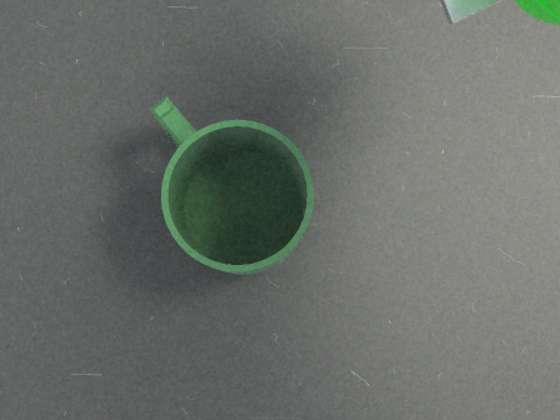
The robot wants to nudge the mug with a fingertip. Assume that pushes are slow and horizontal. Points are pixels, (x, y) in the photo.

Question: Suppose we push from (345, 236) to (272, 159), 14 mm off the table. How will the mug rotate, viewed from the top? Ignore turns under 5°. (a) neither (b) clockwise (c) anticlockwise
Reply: c
